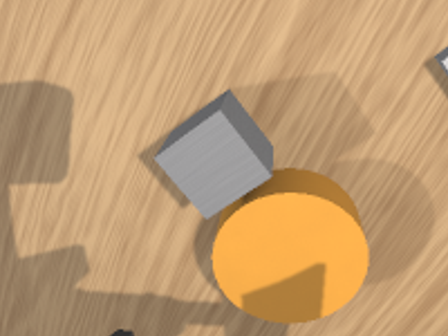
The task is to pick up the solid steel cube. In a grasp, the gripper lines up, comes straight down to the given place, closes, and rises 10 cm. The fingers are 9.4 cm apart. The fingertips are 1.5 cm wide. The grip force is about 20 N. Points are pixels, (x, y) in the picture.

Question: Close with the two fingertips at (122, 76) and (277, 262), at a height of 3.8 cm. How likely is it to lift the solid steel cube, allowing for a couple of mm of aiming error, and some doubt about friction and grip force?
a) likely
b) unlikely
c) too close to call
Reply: b
